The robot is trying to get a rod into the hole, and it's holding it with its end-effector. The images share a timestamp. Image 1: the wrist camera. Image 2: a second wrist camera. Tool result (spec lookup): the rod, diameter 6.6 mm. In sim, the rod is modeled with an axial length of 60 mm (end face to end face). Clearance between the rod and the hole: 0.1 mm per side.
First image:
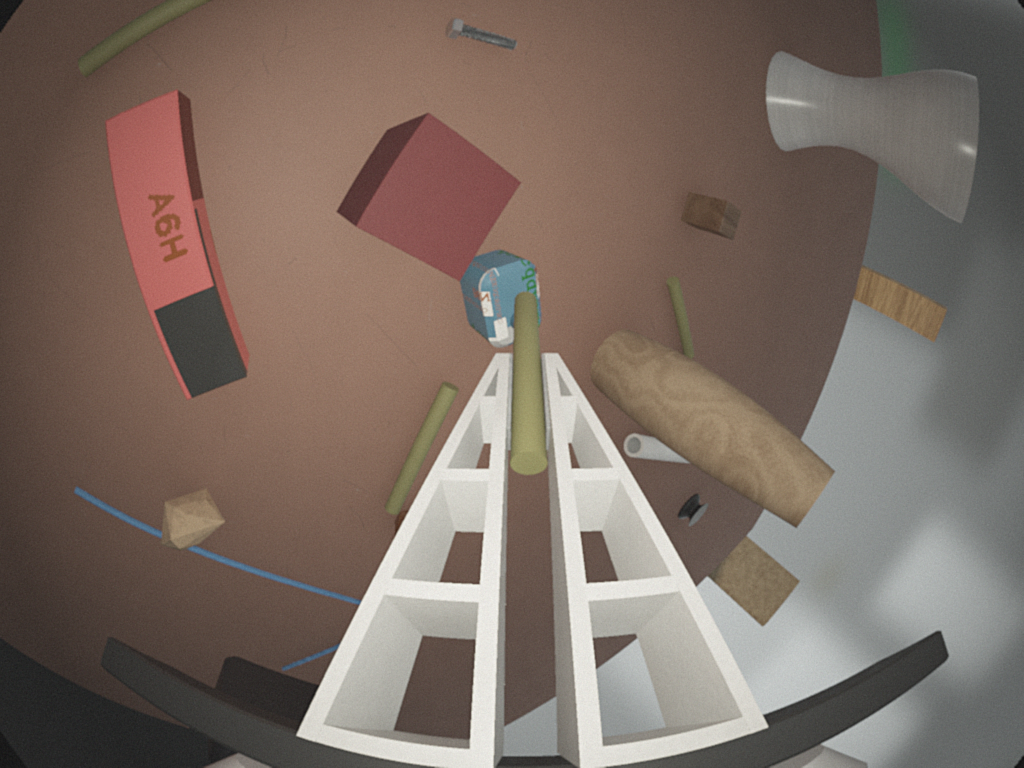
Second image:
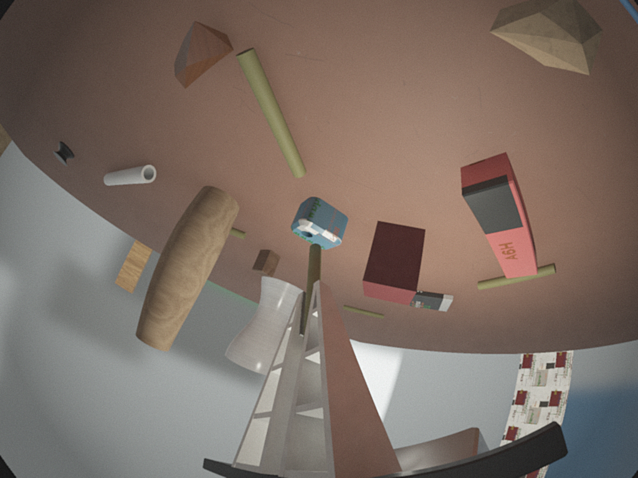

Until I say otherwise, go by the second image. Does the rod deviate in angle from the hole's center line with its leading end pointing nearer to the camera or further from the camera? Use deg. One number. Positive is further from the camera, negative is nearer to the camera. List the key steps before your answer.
If it were straight, the rod would be seen about 68° from end-on
It's seen about 38° from end-on
Its tail end leans 68 - 38 = 30° nearer to the camera, so its leading end points further from the camera
So: 30
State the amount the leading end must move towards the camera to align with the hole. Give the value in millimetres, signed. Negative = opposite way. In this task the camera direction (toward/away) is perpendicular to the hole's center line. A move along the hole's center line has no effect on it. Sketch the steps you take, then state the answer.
The second image: leading end at [315, 248], hole at [306, 234]
The first image: leading end at [525, 301], hole at [519, 319]
Let g be the gap along the axis, d the offset away from the second image's camera, and s the offset to the right in the second image
s ≈ 7.1 mm
In the second image it looks 5.3 mm out along the axis: 0.91 g + 0.42 d - 0.01 s = 5.3
In the first image it looks -5.7 mm across the axis (down is positive): -0.94 d - 0.33 s = -5.7
Solving: g = 4.3 mm, d = 3.6 mm
So: 3.6
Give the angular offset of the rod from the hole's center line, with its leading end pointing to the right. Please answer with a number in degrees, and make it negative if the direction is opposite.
-10
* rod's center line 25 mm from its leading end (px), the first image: [526, 348]
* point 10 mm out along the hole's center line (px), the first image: [537, 331]
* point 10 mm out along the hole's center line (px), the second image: [300, 250]
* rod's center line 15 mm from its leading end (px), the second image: [314, 266]
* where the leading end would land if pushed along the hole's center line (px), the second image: [318, 241]
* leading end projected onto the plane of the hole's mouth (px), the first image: [517, 296]
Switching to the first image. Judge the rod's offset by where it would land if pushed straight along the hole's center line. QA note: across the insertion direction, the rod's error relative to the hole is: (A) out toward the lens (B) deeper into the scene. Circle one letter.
A
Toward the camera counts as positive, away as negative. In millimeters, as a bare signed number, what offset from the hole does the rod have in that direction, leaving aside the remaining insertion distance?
5.4
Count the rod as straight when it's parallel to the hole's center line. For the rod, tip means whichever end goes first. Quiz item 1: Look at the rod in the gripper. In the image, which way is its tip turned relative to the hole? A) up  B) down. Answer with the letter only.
A
